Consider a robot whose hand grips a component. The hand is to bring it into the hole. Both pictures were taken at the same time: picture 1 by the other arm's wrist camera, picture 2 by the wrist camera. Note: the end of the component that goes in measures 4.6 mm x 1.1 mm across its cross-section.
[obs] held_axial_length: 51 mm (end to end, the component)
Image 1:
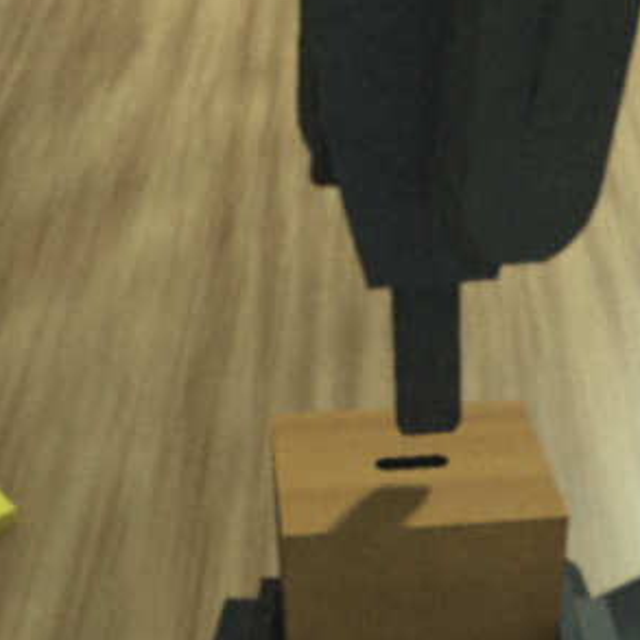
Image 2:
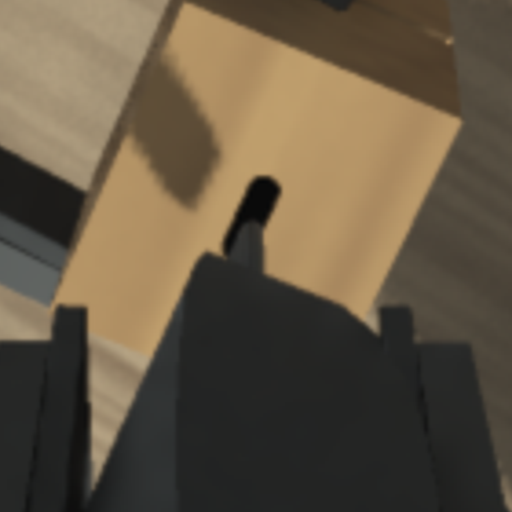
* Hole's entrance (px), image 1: [411, 462]
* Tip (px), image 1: [429, 431]
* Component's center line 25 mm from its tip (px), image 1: [420, 63]
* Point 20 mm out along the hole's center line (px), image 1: [415, 190]
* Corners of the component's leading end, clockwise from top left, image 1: [400, 430], [454, 425], [457, 432], [402, 437]
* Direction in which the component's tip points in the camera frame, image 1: [0.03, 0.85, 0.52]
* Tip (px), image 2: [238, 256]
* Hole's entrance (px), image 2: [250, 219]
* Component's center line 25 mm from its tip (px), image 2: [239, 479]
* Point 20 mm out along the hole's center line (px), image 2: [228, 384]
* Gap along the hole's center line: 2 mm
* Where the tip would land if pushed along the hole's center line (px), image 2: [241, 238]
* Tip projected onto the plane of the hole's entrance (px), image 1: [428, 461]
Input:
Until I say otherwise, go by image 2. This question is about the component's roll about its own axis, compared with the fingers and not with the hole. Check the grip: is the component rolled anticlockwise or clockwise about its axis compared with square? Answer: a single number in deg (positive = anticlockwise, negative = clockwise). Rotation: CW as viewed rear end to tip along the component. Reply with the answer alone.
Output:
-23
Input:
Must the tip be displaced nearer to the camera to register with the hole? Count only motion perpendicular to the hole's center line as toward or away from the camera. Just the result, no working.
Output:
Yes
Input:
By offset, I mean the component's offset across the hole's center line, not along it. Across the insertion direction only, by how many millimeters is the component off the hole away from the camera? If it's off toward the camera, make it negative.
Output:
+1 mm
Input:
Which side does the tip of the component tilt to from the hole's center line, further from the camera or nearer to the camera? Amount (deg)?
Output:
Further, 1°
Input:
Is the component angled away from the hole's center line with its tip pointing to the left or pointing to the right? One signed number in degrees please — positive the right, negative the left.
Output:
-3
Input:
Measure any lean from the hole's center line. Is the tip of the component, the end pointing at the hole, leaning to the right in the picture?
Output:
No
